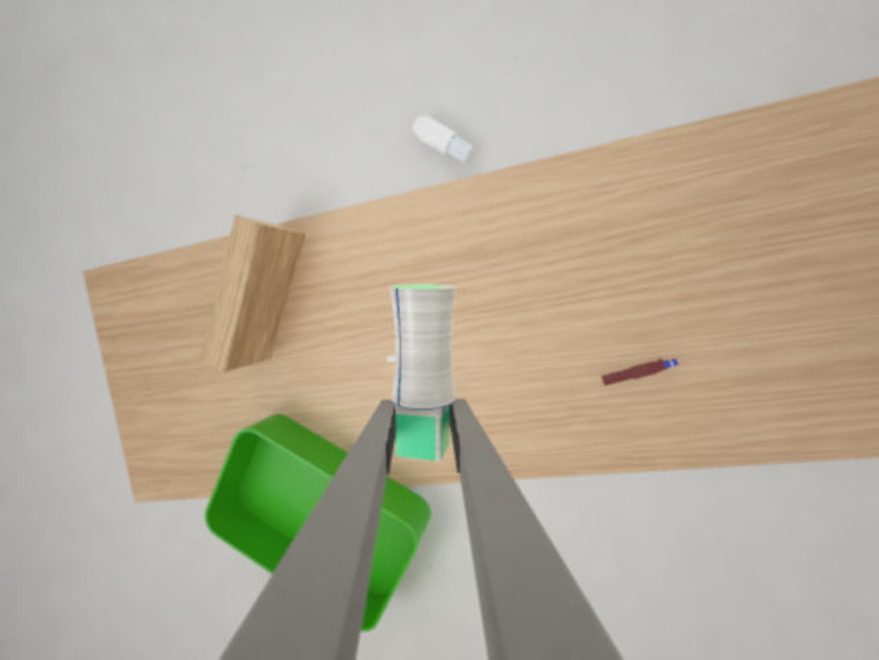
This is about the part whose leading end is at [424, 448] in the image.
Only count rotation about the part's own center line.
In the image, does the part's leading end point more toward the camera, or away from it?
away

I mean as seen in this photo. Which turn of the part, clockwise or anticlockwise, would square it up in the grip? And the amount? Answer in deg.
anticlockwise, 15.3°
